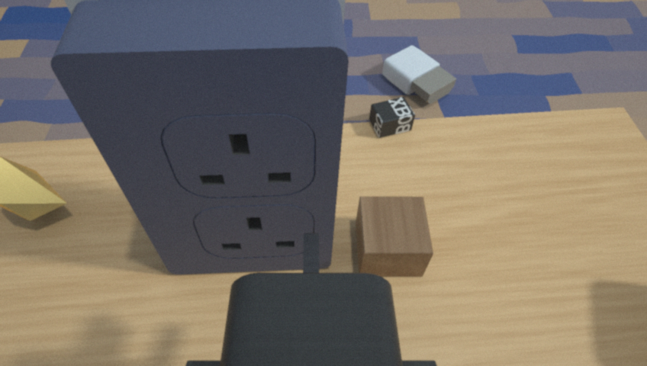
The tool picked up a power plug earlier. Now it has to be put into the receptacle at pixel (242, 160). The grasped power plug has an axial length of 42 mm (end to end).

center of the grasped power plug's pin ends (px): [311, 257]
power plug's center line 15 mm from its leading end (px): [311, 305]
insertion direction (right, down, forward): [-0.05, -0.81, 0.59]
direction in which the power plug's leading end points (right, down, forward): [0.00, -0.72, 0.70]
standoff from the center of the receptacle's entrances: 32.1 mm
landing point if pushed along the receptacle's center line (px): [306, 168]
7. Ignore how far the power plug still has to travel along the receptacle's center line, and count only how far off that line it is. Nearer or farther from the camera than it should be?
farther
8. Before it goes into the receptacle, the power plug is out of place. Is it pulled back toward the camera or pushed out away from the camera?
Pushed out
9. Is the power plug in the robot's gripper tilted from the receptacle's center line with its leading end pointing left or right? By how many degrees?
3° right
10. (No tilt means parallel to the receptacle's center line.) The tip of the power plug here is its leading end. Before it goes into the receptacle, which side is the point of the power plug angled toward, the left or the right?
It's angled toward the right.
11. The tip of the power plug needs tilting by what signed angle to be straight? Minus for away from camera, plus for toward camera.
+8°
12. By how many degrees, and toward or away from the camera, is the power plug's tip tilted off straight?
8 degrees, away from the camera.
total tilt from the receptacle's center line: 9°
